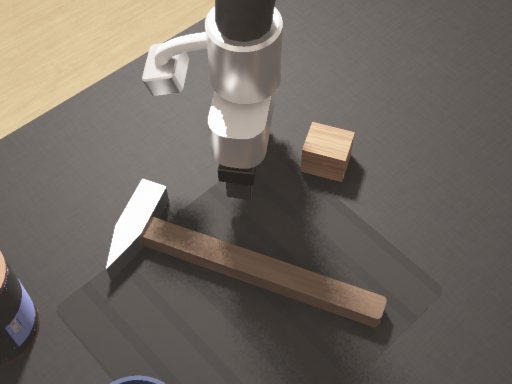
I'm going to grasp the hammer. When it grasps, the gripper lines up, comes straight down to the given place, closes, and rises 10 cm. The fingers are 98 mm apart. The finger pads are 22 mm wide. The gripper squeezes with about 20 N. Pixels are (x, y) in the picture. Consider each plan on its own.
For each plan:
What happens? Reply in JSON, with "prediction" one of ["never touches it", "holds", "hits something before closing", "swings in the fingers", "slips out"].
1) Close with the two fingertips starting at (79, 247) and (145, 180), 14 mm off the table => {"prediction": "slips out"}
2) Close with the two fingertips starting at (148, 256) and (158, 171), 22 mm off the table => {"prediction": "slips out"}
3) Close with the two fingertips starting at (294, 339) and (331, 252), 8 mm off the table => {"prediction": "swings in the fingers"}
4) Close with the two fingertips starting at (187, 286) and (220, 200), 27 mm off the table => {"prediction": "never touches it"}
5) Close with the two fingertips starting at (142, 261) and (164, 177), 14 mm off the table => {"prediction": "holds"}
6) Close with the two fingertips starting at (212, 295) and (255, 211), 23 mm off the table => {"prediction": "never touches it"}
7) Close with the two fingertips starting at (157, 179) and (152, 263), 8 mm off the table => {"prediction": "holds"}
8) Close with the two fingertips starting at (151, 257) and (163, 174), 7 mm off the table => {"prediction": "holds"}
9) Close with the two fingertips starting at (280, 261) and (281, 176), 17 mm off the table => {"prediction": "hits something before closing"}
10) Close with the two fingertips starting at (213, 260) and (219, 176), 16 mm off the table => {"prediction": "hits something before closing"}
